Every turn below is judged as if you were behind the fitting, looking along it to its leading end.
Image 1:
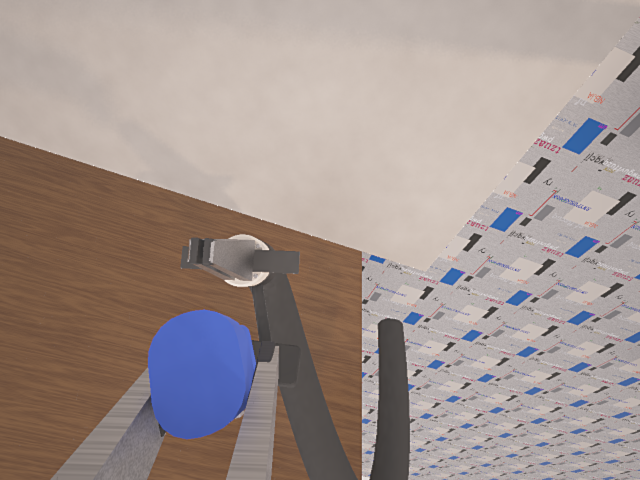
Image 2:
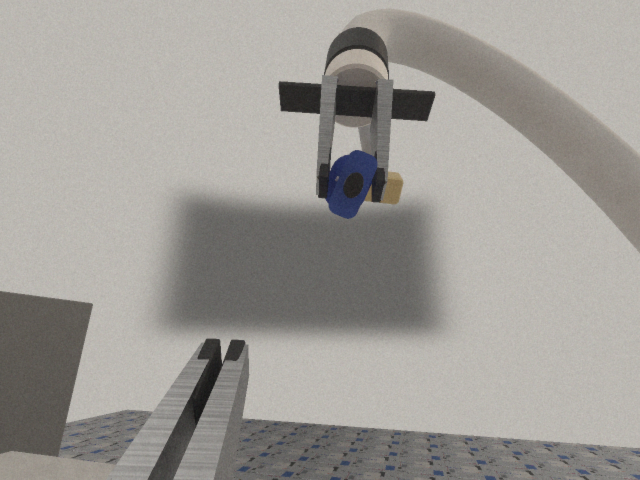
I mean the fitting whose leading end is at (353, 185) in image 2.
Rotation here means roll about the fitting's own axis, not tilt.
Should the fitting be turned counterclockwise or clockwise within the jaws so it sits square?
clockwise
